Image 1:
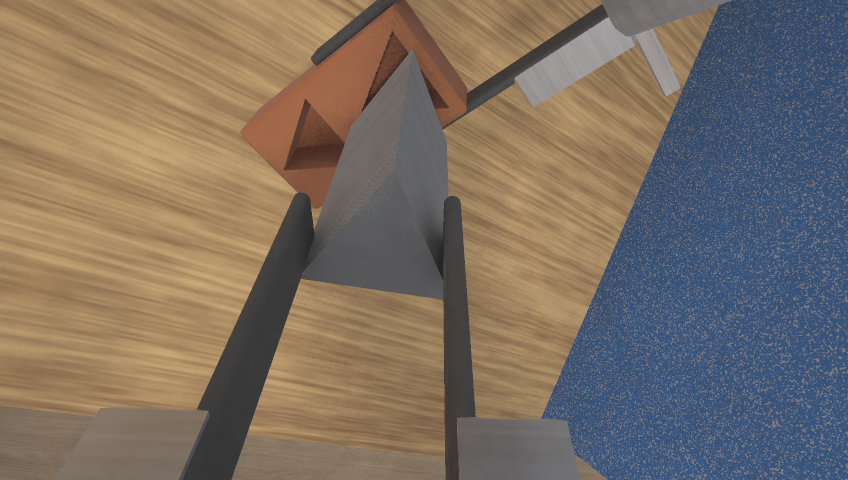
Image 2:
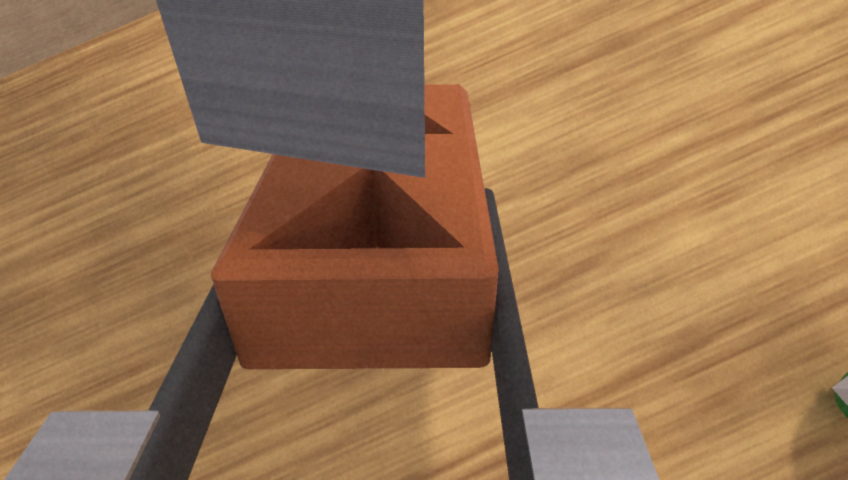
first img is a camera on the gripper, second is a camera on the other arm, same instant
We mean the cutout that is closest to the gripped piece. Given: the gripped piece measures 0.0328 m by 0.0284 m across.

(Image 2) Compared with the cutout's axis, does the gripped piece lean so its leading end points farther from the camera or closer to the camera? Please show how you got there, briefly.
If it were straight, the gripped piece would be seen about 67° from end-on
It's seen about 63° from end-on
Its back end leans 67 - 63 = 4° closer to the camera, so its leading end points farther from the camera
Final answer: farther
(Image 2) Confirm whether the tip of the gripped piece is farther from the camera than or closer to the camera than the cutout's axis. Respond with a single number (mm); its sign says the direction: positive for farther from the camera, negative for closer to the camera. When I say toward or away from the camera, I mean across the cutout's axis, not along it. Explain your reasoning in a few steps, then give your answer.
Image 2: leading end at [336, 126], cutout at [362, 214]
Image 1: leading end at [403, 107], cutout at [400, 86]
Let g be the gap along the axis, d the offset away from image 2's camera, and s the offset to the right in image 2
s ≈ -2.6 mm
In image 2 it looks 13.1 mm out along the axis: 0.84 g + 0.54 d + 0.01 s = 13.1
In image 1 it looks 5.9 mm out along the axis: 0.37 g + 0.84 d - 0.4 s = 5.9
Solving: g = 16.6 mm, d = -1.5 mm
Final answer: -1.5
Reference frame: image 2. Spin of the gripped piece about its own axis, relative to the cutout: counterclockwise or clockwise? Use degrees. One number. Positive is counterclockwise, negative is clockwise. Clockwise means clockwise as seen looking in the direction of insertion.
-16
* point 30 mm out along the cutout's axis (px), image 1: [389, 121]
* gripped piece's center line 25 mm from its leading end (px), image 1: [398, 137]
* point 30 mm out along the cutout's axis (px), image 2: [344, 27]
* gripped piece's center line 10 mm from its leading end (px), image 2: [327, 59]
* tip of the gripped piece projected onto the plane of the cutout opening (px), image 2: [347, 220]
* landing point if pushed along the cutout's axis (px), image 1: [408, 88]
